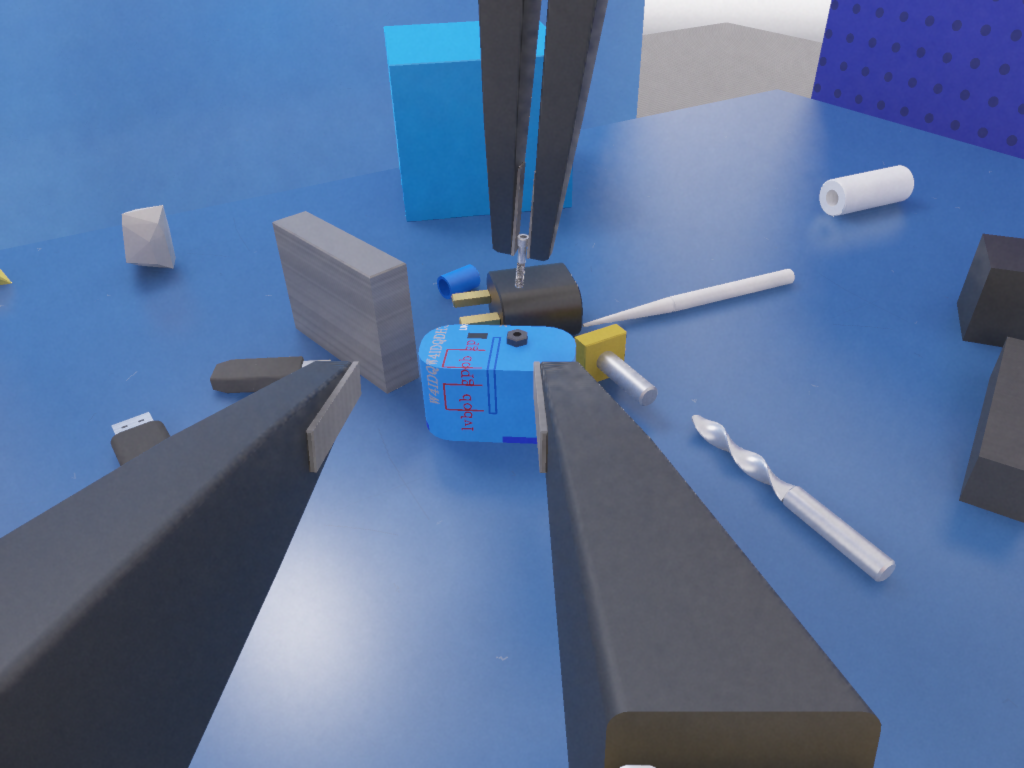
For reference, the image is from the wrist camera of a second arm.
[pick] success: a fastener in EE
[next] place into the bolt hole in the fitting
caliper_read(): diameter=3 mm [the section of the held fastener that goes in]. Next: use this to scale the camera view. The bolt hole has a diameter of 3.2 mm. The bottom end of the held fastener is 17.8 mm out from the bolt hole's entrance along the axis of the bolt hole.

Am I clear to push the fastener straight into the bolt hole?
Not yet. Tilt the fastener's back end 5° left, pivoting on its tip. Shift the fastener 1.1 mm left and 4.5 mm towards the camera. Then push it straight in.
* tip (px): [519, 286]
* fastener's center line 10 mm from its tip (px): [521, 261]
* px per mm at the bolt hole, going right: 2.7
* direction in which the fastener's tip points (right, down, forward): [-0.07, 0.79, 0.61]
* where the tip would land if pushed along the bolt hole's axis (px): [519, 327]
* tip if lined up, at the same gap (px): [516, 292]
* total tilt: 6°
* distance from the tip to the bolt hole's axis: 4.6 mm
